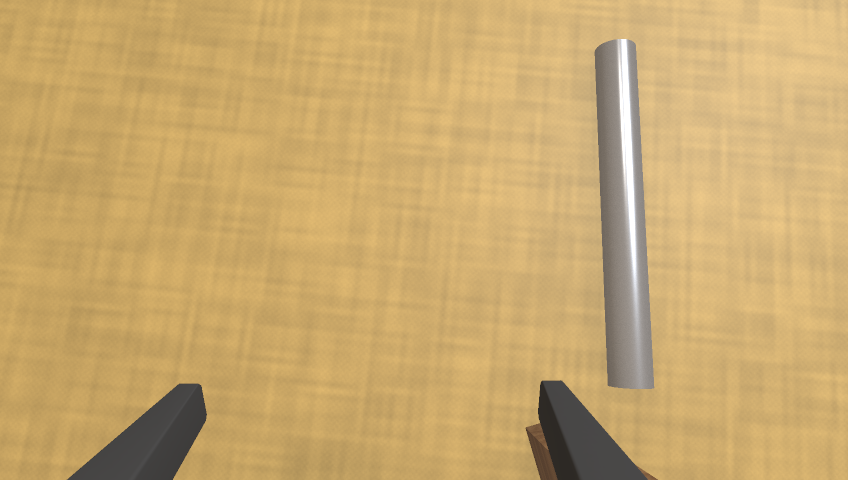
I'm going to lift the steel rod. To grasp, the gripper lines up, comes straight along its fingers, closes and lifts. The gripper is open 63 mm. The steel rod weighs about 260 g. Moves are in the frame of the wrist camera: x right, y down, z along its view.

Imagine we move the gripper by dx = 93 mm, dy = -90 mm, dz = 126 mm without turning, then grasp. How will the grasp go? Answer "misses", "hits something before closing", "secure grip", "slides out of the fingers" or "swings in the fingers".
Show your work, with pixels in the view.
Open fingertips: (544, 100) and (690, 99)
Their height above the table: 10 mm
Way in: clear.
The fingers overlap it by 10 mm from their tips.
Width at the pads: 16 mm
Once gripped, the pads press on it about 5° from head-on.
Weight: about 260 g
Center of mass: (622, 208)
The pads can hold that.
Answer: secure grip
